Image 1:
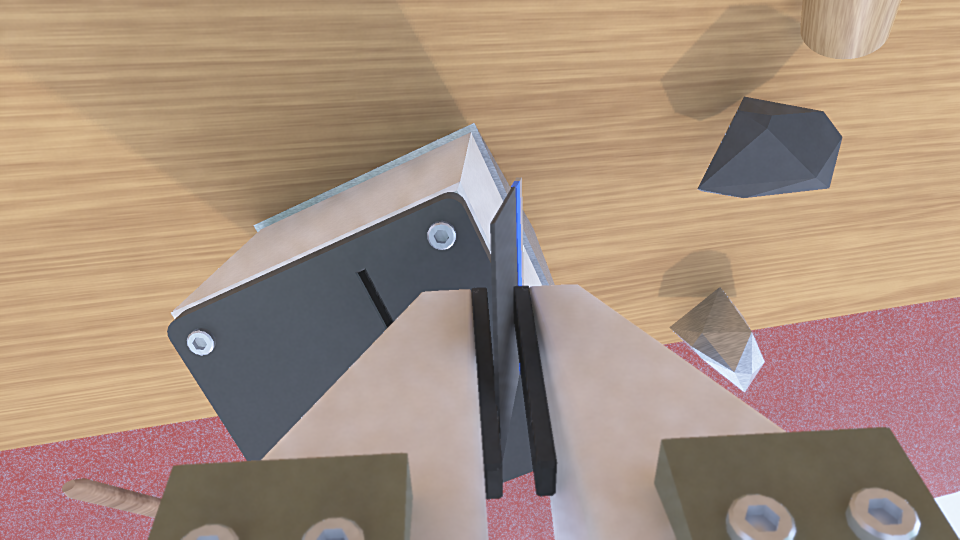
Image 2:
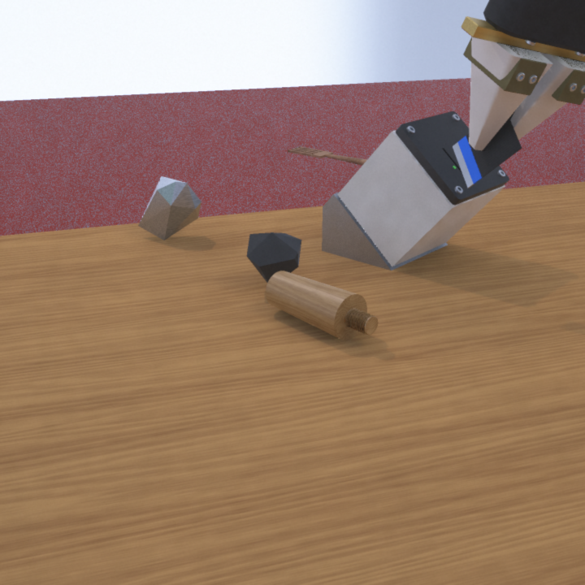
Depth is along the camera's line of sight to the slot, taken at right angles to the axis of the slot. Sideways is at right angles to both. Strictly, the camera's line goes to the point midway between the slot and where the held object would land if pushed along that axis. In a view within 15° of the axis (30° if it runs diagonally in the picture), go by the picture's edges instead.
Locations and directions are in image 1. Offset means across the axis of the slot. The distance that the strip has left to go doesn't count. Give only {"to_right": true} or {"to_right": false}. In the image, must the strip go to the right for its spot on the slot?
{"to_right": false}
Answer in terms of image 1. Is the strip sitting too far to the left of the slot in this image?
No
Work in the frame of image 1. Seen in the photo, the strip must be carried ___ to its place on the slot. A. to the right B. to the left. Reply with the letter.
B
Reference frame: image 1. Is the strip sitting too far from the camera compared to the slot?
No
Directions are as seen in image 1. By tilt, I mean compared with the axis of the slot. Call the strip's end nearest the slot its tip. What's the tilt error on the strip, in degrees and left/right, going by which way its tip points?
6° right
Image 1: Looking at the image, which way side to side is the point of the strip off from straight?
Right
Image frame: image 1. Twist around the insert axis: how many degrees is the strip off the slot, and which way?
23°, clockwise
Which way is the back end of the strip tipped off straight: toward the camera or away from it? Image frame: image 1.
The back end is tipped toward the camera.
